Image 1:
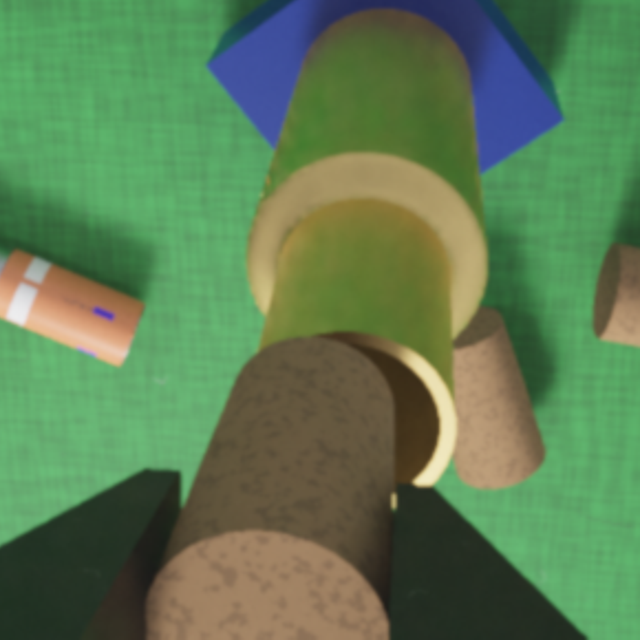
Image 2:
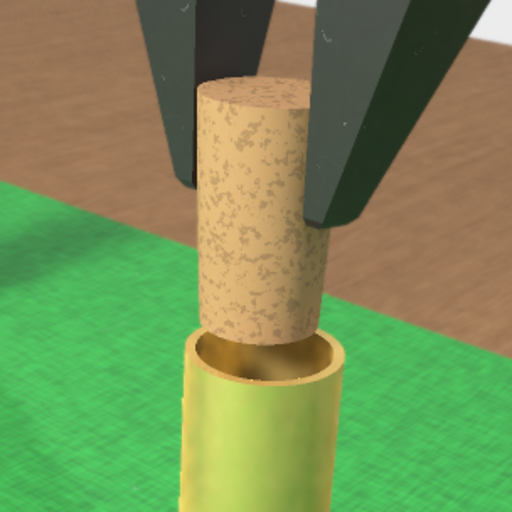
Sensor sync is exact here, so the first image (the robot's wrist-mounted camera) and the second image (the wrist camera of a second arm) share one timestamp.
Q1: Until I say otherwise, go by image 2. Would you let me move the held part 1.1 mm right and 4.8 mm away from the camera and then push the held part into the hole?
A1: Not yet. That move goes the wrong way. Shift the held part 1.1 mm right and 4.8 mm toward the camera. Then slide it straight in.
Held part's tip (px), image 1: x=311, y=410
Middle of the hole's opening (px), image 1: x=348, y=425
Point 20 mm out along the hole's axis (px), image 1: x=335, y=549
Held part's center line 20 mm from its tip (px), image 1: x=287, y=531
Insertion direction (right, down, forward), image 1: [0.08, -0.33, 0.94]
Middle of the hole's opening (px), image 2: x=264, y=349
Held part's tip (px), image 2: x=259, y=320
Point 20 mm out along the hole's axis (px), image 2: x=273, y=216
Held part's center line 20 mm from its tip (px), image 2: x=266, y=187
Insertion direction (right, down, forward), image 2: [-0.05, 0.90, 0.42]
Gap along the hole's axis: 2.3 mm
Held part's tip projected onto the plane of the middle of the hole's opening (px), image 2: x=258, y=334
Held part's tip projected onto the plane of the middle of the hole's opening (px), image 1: x=313, y=398
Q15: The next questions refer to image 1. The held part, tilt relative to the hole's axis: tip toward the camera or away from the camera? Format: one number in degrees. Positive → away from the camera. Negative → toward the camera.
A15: 0.8
